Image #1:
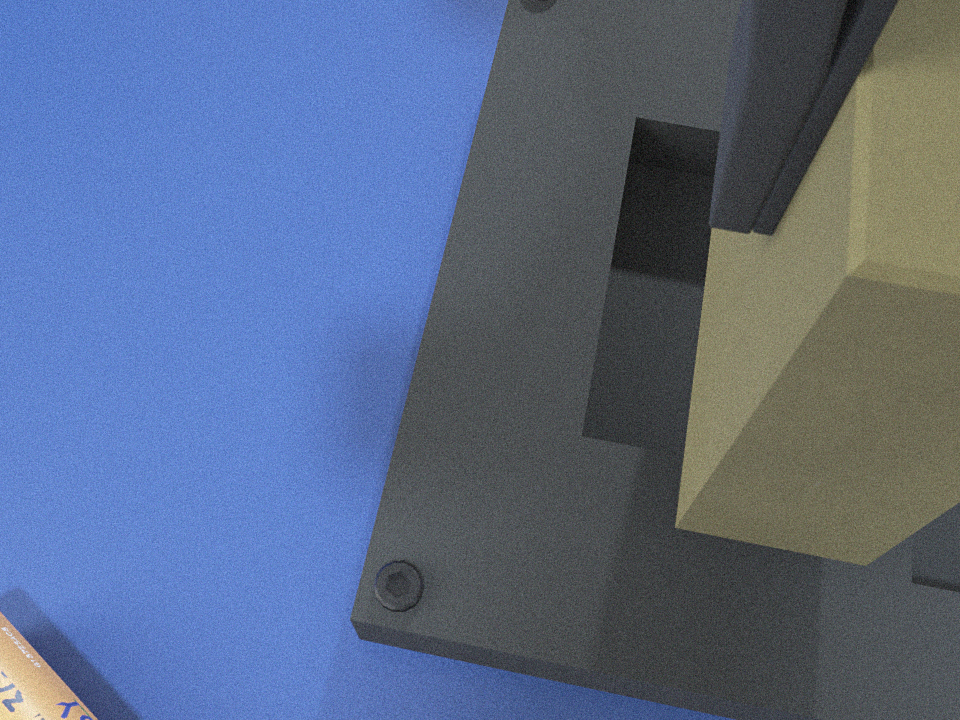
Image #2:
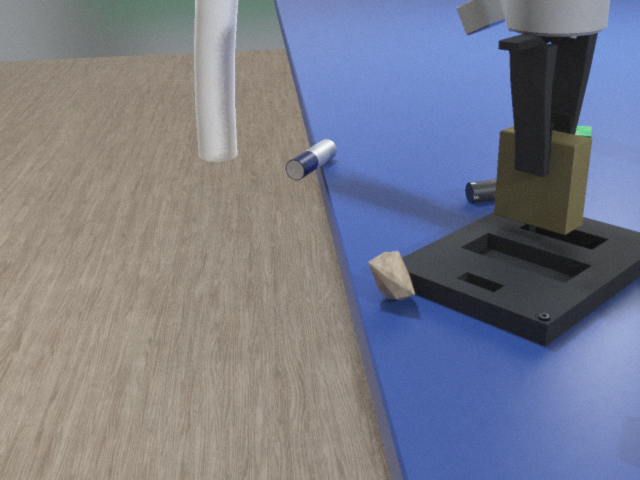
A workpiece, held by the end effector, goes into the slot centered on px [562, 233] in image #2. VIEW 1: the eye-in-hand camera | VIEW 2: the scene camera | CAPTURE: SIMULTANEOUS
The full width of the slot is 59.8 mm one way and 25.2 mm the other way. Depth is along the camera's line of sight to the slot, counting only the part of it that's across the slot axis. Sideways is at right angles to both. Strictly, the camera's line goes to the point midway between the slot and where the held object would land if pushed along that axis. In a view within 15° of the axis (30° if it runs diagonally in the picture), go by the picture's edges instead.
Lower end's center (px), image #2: (537, 220)
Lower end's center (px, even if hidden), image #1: (783, 347)
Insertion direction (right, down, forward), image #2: [0.03, 0.91, 0.41]
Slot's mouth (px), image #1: (689, 278)
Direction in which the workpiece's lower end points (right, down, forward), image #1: [-0.01, 0.43, 0.90]
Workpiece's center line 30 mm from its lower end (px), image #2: (540, 182)

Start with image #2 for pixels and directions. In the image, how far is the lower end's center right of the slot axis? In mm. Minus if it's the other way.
-19.3
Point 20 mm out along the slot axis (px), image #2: (565, 208)
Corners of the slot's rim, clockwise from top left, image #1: (636, 117), (782, 142), (753, 469), (581, 436)
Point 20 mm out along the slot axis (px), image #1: (719, 206)
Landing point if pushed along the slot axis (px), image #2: (535, 233)
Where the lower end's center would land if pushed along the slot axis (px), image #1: (763, 378)
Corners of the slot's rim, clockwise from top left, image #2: (518, 227), (536, 218), (608, 239), (592, 249)
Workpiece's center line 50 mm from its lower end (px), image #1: (933, 118)
